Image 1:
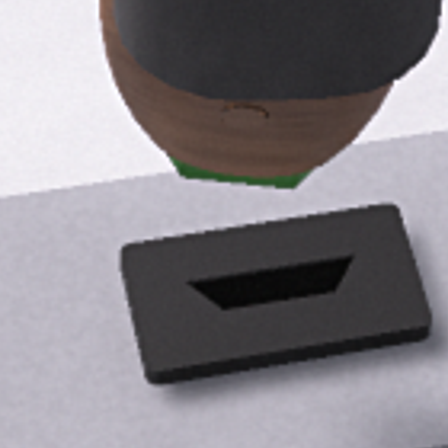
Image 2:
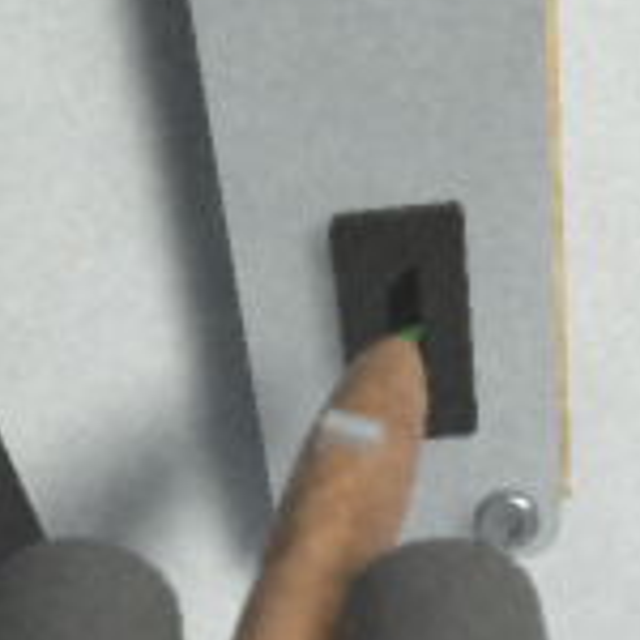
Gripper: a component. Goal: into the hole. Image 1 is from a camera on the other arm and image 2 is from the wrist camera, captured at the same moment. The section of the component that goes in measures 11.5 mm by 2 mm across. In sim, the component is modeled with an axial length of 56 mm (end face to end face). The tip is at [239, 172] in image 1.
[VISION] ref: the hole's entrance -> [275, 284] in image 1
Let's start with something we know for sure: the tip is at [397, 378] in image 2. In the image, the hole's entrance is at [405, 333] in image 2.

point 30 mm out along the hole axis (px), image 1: [294, 40]
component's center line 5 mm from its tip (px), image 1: [242, 139]
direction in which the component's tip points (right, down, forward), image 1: [-0.11, 0.38, 0.92]
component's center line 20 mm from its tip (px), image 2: [346, 501]
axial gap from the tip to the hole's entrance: 15.3 mm
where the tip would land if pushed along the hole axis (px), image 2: [405, 300]
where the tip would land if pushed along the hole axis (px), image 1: [233, 287]
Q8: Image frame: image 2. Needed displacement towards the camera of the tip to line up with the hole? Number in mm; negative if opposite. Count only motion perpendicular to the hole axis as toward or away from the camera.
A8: -3.4
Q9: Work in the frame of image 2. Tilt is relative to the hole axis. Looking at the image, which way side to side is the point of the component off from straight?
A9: Right
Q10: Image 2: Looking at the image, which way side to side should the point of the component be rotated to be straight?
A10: Left
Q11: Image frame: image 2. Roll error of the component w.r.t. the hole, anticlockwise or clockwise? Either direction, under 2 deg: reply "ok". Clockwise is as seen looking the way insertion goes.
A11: clockwise
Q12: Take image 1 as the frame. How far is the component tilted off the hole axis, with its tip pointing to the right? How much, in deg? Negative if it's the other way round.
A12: -2
